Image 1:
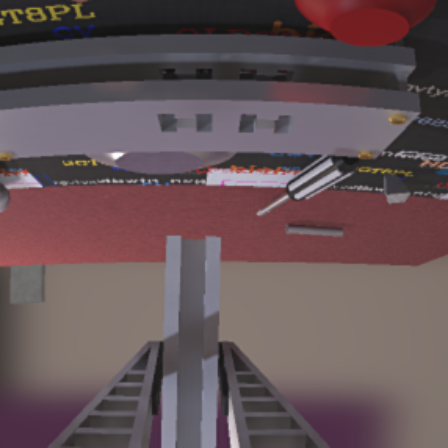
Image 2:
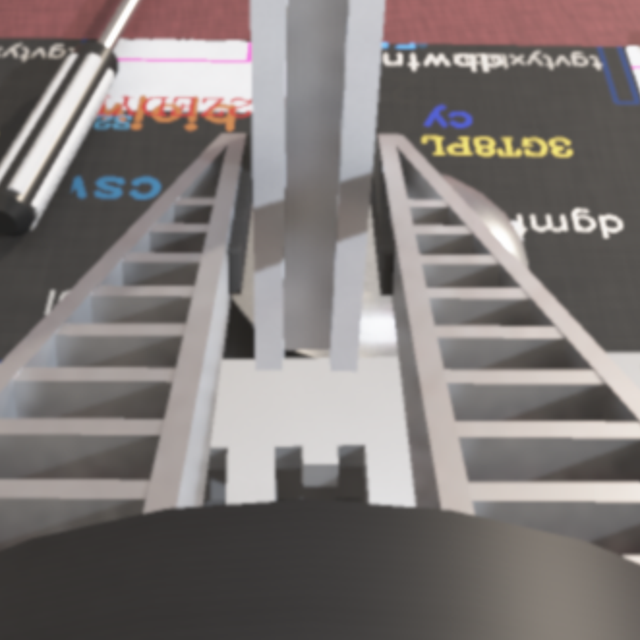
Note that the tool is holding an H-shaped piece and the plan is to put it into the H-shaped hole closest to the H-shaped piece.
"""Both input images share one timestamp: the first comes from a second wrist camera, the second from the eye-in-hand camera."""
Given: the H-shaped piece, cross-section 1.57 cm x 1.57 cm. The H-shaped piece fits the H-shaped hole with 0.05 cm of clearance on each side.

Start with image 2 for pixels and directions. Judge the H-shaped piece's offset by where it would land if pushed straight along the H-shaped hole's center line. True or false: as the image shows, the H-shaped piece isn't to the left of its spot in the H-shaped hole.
False

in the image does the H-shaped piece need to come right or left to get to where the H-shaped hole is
right

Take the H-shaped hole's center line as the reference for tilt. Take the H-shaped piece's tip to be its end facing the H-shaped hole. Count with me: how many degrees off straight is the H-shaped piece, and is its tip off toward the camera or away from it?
3 degrees, away from the camera.

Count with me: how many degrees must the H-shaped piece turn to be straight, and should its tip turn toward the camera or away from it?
3 degrees, toward the camera.
